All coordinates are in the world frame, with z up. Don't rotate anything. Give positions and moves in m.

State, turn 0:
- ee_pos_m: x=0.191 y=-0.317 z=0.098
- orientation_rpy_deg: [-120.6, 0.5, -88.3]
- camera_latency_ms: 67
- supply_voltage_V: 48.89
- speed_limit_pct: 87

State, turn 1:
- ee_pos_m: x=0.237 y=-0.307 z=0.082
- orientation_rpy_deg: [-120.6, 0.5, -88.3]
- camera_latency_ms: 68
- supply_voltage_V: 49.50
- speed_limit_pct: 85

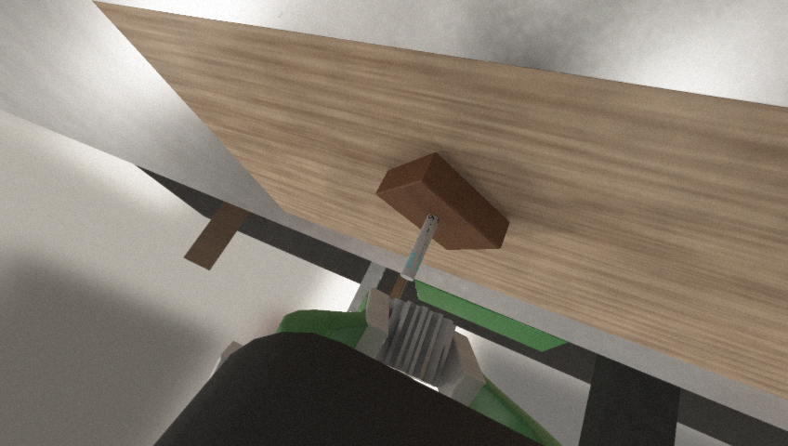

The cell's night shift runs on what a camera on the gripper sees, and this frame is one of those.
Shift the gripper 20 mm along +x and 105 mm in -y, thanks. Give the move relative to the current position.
x=0.020 y=-0.105 z=0.000
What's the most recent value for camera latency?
68 ms
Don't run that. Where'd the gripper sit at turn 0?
x=0.191 y=-0.317 z=0.098
